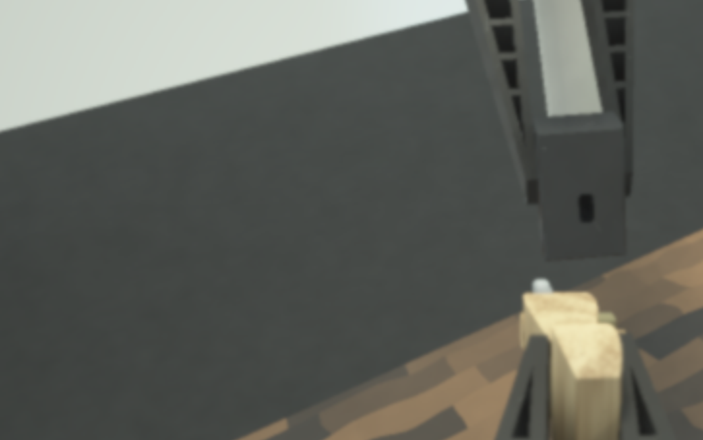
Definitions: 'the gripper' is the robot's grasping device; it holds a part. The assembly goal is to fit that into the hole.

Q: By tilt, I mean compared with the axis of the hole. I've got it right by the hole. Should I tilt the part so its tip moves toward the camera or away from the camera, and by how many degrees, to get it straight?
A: Tip toward the camera, 7°

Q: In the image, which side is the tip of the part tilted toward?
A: Left

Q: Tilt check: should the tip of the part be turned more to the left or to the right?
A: right

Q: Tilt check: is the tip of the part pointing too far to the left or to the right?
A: left

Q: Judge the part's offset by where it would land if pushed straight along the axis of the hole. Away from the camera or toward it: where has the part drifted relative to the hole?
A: Away from it

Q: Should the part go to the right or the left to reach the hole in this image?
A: The right

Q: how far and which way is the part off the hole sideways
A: 14.8 mm left
